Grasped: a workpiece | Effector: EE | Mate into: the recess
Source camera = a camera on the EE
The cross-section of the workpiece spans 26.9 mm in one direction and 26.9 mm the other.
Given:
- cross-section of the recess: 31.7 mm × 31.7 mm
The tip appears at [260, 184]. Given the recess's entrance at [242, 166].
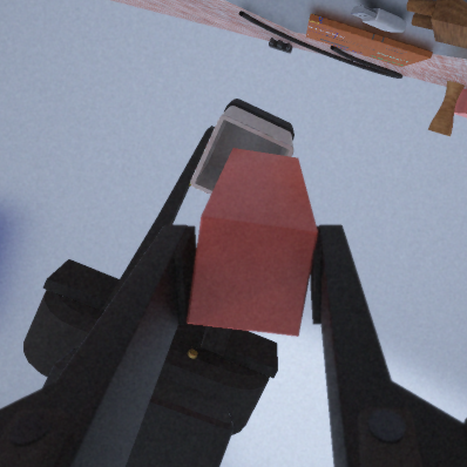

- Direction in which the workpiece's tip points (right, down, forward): [-0.06, -0.19, 0.98]
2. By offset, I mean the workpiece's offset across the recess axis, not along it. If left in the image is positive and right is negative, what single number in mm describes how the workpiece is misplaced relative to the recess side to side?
-8.8 mm
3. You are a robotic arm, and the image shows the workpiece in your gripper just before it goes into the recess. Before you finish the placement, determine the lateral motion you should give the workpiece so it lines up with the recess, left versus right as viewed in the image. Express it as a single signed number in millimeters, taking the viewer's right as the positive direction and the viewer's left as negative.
-8.8 mm
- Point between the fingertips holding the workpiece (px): [254, 257]
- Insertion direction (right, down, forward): [-0.04, -0.20, 0.98]
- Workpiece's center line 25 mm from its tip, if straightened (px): [258, 203]
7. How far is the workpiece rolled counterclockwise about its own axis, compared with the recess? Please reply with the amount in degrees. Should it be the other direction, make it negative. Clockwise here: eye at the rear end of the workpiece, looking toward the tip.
16
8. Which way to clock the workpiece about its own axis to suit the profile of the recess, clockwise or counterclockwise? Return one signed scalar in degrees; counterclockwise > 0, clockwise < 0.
-16
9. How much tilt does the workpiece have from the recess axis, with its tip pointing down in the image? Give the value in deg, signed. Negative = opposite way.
1
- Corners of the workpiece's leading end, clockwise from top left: [234, 149], [296, 158], [286, 217], [225, 209]
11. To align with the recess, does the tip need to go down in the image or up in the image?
Up
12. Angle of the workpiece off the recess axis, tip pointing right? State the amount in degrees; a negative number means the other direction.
-1
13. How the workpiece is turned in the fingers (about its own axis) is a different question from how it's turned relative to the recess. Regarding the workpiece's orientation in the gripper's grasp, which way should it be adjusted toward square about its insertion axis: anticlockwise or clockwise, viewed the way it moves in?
Anticlockwise
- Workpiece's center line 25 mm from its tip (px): [259, 202]
